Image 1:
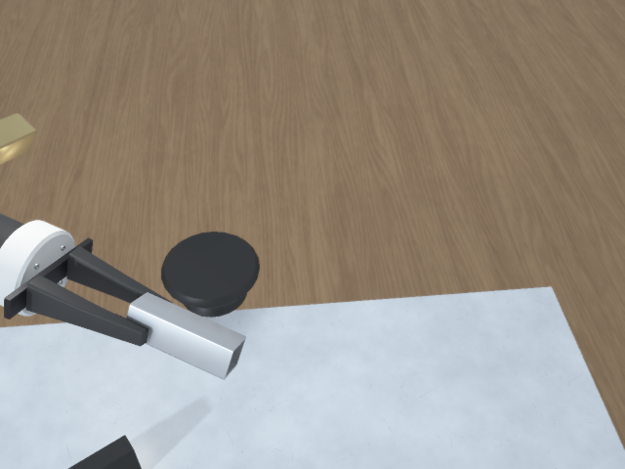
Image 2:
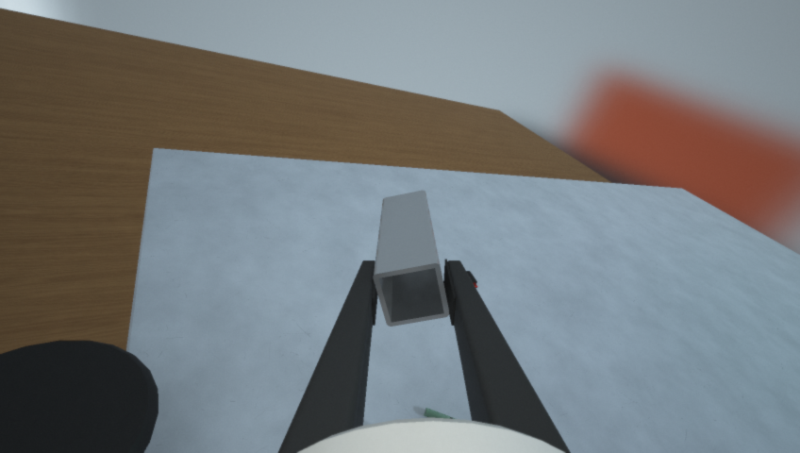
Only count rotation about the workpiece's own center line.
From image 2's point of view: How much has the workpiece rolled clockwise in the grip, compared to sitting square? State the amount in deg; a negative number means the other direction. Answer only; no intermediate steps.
-12
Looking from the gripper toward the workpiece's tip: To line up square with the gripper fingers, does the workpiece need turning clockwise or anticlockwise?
clockwise
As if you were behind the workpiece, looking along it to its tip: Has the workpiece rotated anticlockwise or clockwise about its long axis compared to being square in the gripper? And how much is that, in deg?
anticlockwise, 12°
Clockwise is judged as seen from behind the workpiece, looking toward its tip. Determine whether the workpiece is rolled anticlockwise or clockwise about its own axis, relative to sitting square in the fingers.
anticlockwise
